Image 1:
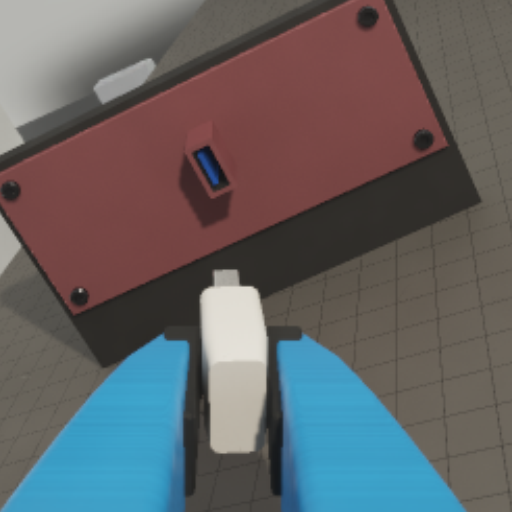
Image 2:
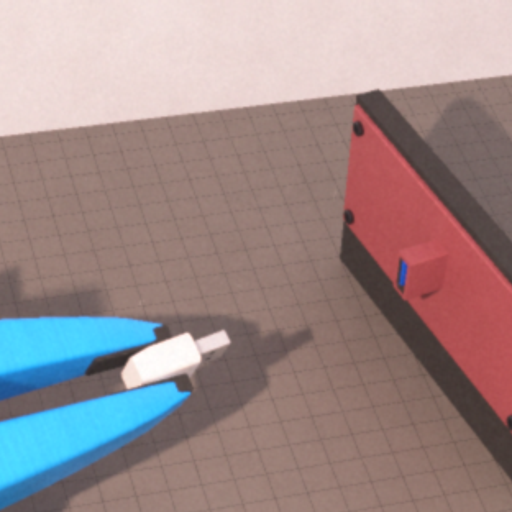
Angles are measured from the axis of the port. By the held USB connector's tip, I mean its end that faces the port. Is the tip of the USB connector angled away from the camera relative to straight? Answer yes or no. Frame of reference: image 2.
yes
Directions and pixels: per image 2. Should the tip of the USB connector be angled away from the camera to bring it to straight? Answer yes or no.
no
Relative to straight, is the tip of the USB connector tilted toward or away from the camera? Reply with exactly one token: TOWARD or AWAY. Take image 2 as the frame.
AWAY
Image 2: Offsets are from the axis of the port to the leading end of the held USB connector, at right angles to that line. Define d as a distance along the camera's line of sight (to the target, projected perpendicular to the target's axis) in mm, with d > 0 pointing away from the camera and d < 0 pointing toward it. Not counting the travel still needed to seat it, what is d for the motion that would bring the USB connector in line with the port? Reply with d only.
3
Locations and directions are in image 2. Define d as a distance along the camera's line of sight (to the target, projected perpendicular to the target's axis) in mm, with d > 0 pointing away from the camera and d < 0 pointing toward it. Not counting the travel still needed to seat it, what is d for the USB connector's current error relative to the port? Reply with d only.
-3
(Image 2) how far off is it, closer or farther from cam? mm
closer, 3 mm
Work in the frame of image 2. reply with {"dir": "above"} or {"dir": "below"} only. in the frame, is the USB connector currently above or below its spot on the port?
{"dir": "below"}
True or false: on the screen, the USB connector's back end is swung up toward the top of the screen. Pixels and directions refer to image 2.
False
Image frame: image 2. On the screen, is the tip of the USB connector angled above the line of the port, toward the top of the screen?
Yes
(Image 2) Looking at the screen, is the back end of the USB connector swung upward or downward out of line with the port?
downward
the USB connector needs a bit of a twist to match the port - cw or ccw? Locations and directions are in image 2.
ccw
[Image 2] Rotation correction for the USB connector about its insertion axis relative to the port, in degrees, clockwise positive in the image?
-26.8
